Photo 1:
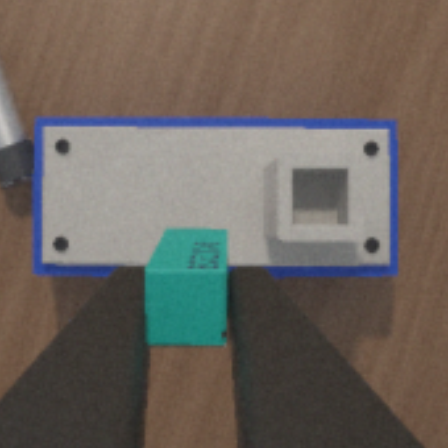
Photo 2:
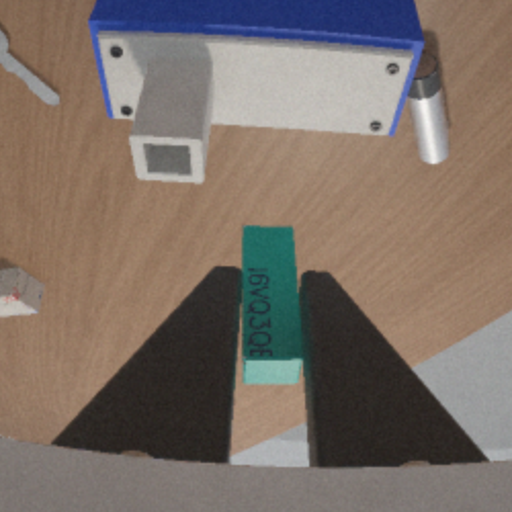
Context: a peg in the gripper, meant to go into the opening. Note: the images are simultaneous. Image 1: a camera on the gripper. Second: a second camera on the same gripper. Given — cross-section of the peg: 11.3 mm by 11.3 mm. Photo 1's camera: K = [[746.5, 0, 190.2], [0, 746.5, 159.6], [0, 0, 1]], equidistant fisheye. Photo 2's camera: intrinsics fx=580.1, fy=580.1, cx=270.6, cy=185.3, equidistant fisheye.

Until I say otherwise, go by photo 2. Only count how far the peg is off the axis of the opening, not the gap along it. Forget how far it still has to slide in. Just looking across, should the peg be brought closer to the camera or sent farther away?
farther away
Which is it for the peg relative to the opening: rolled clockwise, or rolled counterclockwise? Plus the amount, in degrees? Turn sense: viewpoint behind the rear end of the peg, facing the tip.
0°
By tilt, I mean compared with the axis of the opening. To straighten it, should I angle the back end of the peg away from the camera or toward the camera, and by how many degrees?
Away from the camera, 10 degrees
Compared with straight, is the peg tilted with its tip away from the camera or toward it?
It's tilted with its tip away from the camera.
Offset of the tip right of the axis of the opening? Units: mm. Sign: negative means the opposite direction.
27.0
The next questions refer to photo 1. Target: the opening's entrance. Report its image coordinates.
[320, 197]
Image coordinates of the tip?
[197, 258]
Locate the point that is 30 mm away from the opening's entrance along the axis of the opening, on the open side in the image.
[348, 191]
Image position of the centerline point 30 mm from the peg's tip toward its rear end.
[187, 302]
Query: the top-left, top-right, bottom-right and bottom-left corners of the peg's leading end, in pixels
[168, 230], [225, 230], [225, 286], [169, 285]
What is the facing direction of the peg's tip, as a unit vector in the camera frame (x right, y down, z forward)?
[0.06, -0.08, 1.00]
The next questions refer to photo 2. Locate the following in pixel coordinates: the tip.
[266, 240]
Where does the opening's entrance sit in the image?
[167, 160]
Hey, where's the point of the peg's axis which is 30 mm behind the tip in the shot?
[271, 356]
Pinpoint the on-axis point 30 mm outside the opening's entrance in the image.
[151, 254]
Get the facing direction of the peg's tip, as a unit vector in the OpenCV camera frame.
[-0.03, -0.70, 0.71]
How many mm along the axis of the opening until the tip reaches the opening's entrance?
31.2 mm
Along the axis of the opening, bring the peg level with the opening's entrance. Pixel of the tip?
[271, 137]
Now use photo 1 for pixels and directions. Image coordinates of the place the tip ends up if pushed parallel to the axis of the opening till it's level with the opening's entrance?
[195, 252]
